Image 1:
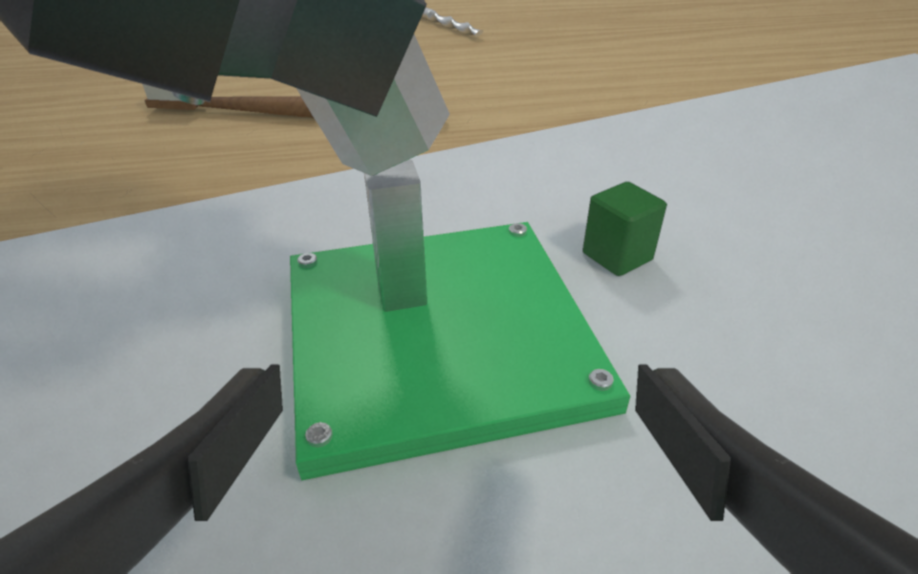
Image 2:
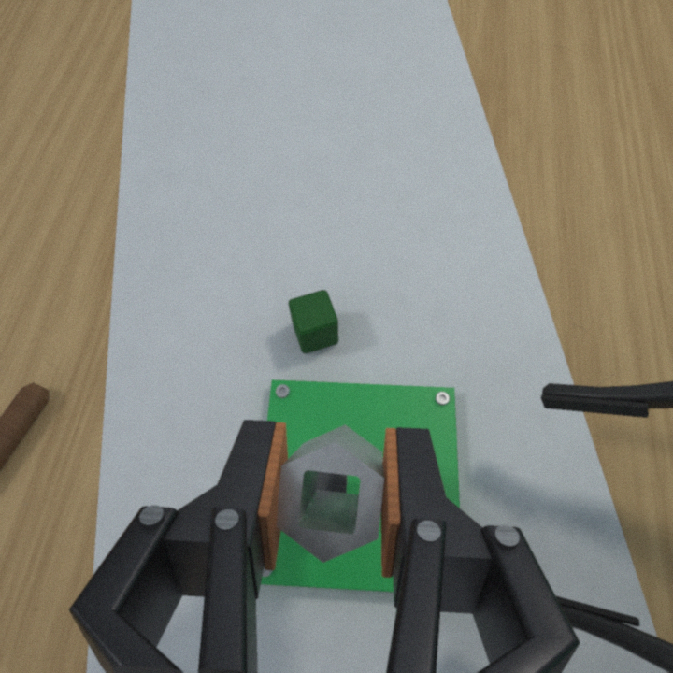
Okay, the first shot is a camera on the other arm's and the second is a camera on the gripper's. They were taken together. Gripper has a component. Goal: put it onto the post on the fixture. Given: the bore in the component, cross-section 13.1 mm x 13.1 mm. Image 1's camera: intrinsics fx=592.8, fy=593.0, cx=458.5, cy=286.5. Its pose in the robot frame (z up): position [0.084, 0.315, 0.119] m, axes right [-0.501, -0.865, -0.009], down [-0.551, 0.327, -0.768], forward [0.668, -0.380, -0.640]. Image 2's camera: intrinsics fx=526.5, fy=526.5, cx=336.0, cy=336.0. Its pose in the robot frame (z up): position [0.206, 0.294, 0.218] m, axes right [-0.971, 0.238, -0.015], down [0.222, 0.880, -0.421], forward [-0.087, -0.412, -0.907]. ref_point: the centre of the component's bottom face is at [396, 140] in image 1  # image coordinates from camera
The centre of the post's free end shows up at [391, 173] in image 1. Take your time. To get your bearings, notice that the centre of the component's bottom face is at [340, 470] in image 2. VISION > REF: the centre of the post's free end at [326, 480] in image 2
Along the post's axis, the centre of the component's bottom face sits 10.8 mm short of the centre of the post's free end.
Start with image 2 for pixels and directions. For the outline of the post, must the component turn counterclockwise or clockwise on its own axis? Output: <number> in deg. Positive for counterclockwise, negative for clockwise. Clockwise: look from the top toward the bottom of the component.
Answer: 4

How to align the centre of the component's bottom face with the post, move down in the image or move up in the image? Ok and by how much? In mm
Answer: Down, 1.1 mm

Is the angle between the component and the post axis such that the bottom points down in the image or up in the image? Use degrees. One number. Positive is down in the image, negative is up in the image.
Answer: -21

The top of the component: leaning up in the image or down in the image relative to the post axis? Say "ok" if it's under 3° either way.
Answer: Down

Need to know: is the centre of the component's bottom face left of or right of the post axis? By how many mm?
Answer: Right, 4.4 mm

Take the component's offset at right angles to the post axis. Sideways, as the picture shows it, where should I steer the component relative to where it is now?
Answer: Further left

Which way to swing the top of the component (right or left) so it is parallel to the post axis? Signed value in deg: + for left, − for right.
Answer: -4

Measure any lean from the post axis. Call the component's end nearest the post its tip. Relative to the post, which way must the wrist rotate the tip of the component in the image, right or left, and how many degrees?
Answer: Left, 4 degrees
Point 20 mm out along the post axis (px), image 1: [383, 94]
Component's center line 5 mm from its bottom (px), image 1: [386, 121]
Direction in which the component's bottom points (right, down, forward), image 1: [0.37, 0.68, 0.63]
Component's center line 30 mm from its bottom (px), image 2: [332, 493]
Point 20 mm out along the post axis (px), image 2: [324, 468]
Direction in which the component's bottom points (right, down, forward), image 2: [0.08, 0.06, 1.00]
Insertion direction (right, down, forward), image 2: [0.01, 0.42, 0.91]
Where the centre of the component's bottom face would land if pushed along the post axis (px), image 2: [340, 476]
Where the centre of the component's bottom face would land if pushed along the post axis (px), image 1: [399, 181]
